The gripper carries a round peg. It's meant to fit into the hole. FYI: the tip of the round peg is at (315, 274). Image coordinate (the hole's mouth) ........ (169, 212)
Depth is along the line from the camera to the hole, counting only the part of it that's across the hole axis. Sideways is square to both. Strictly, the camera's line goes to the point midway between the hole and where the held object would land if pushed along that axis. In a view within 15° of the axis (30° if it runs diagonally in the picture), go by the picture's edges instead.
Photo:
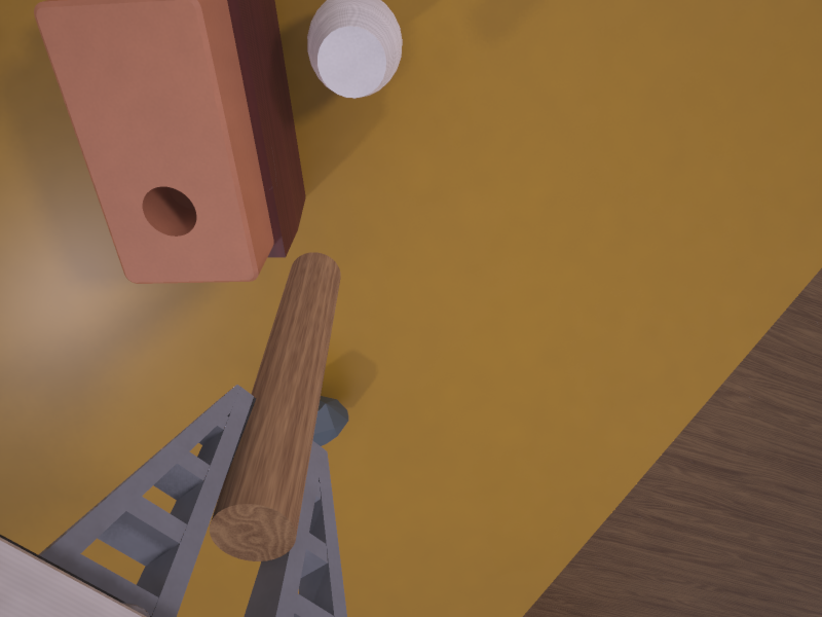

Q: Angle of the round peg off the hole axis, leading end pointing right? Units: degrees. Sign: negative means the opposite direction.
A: -2
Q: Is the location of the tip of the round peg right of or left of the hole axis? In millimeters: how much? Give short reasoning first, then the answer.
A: Leading end at (315, 274), hole at (169, 212)
Gap along the axis ≈ 6.7 mm
Pushed straight in, it lands at (319, 263)
Its miss has a component of 155.3 px right
Scale that way ≈ 3.57 px/mm
Offset = 155.3 / 3.57 = 43.5 mm
=> Right, 43.5 mm
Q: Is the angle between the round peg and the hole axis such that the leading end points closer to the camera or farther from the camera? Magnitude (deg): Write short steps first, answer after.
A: If it were straight, the round peg would be seen about 33° from end-on
It's seen about 30° from end-on
Its tail end leans 33 - 30 = 3° closer to the camera, so its leading end points farther from the camera
=> Farther, 3 degrees
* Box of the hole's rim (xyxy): [142, 186, 196, 236]
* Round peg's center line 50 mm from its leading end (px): (289, 383)
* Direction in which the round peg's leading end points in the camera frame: [-0.01, -0.52, 0.85]
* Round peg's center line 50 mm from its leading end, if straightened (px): (275, 388)
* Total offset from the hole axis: 44.8 mm
